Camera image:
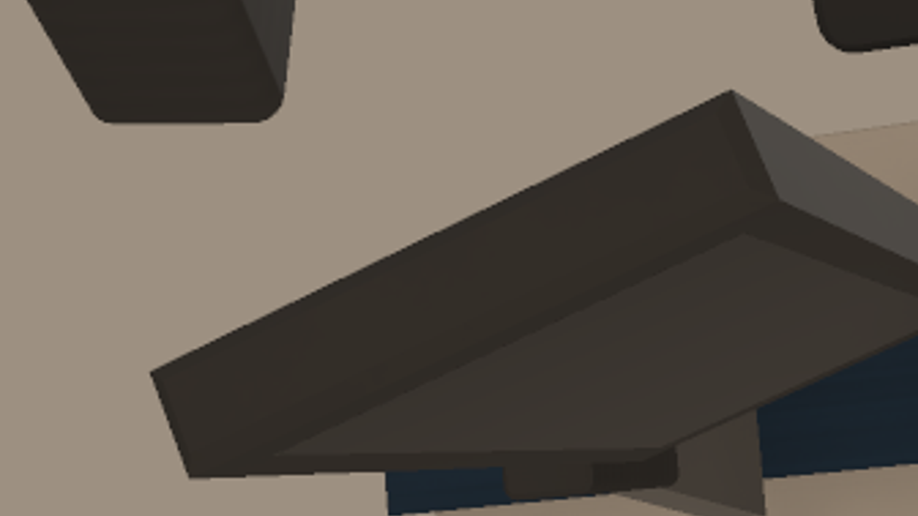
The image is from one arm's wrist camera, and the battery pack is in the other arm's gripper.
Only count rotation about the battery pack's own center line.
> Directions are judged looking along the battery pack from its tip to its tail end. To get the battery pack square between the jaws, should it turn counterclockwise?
No

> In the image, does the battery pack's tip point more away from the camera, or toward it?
Toward
